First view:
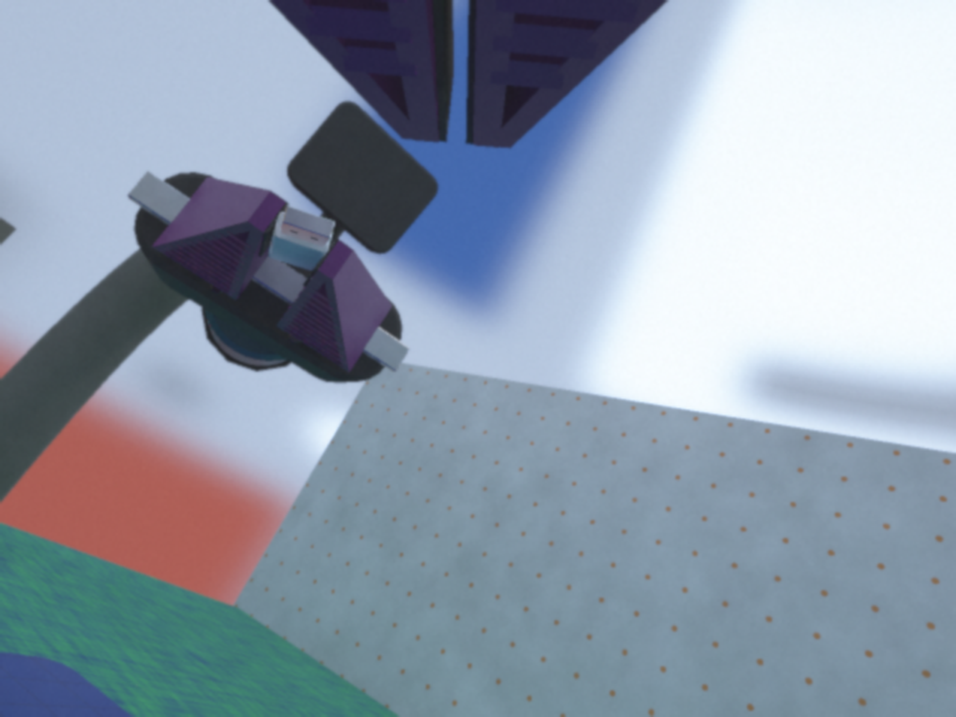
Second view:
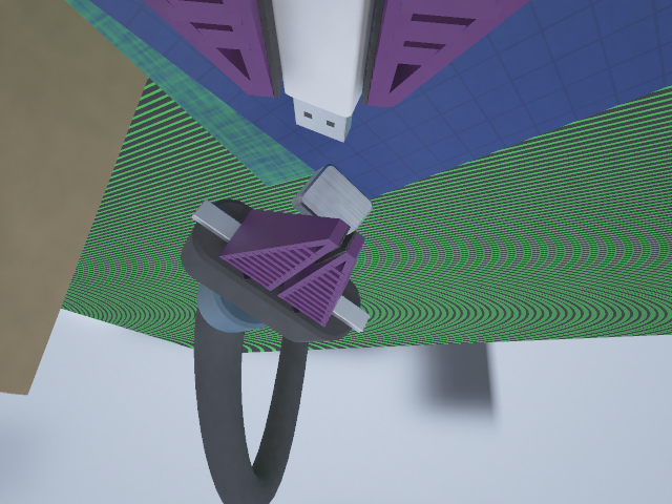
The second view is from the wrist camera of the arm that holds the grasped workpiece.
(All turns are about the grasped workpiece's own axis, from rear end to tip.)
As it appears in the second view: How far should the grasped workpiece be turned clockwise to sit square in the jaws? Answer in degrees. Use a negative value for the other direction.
-18
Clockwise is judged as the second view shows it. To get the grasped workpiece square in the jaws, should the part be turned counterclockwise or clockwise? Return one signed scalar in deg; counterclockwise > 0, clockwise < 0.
18
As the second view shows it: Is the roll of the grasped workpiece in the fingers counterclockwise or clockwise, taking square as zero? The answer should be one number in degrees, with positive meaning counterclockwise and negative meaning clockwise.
-18
